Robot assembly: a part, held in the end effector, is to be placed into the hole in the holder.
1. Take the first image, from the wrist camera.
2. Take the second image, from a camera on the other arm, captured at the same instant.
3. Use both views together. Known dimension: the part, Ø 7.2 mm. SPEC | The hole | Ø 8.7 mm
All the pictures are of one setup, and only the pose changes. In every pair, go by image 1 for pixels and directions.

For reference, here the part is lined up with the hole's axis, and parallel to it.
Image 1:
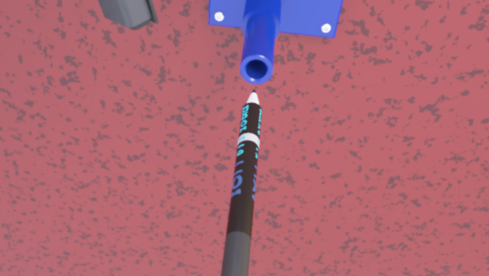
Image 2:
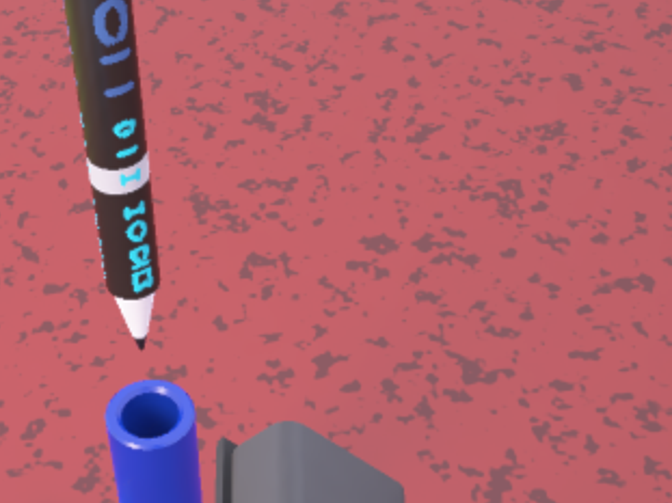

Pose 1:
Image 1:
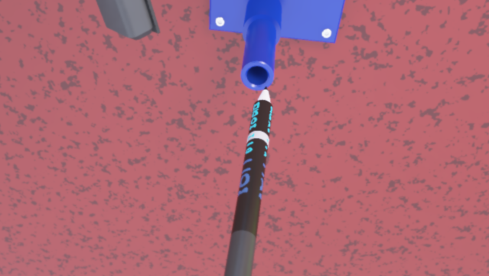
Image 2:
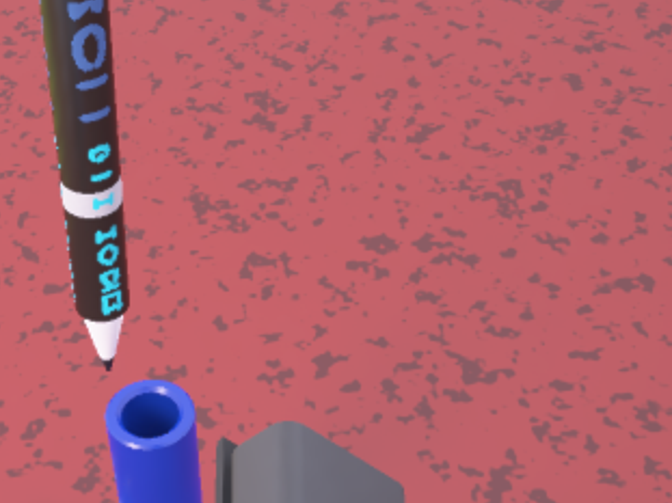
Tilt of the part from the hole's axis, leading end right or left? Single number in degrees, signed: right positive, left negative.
2
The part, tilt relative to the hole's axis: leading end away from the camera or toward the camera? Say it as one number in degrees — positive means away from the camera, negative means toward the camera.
-1
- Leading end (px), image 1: (266, 87)
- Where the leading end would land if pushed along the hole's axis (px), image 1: (267, 69)
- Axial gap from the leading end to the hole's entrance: 12.5 mm

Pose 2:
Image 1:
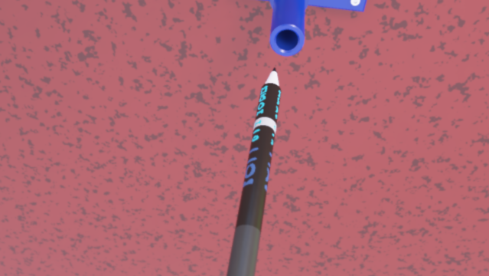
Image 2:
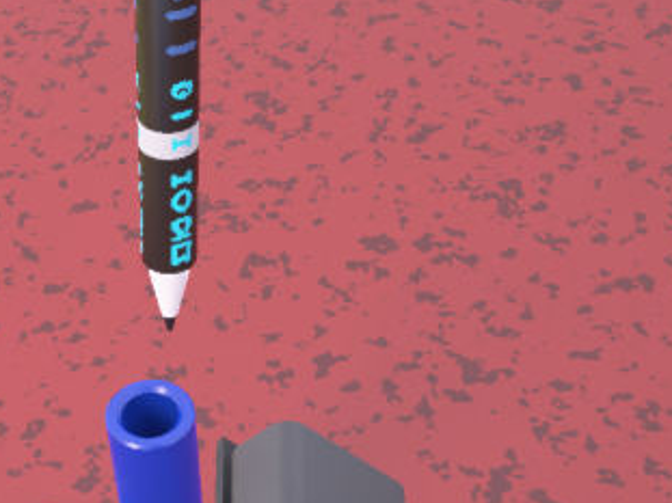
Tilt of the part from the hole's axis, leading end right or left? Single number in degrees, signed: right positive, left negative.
3
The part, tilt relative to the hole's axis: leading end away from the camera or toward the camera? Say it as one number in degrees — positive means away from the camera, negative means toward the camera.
-4
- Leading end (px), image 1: (274, 68)
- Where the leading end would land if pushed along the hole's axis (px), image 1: (276, 44)
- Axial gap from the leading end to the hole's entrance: 16.7 mm

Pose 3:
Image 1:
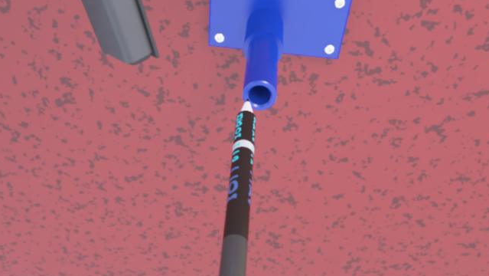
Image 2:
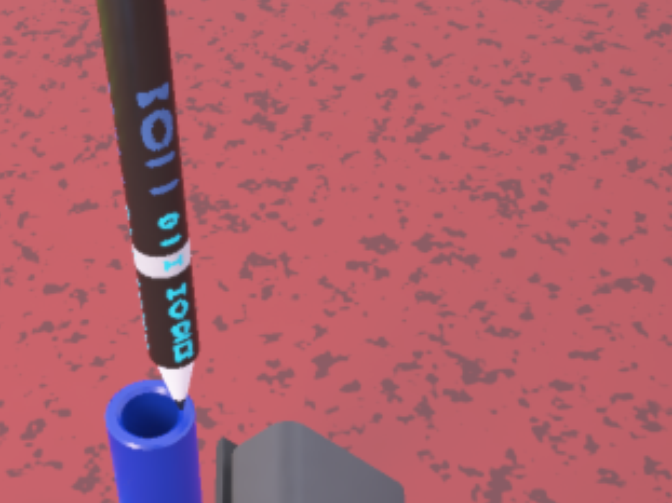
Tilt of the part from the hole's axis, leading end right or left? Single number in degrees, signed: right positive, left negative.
-1
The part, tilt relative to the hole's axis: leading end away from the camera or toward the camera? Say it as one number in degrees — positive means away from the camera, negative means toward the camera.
1
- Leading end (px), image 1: (247, 99)
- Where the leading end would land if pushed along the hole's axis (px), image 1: (247, 98)
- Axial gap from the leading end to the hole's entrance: 0.2 mm
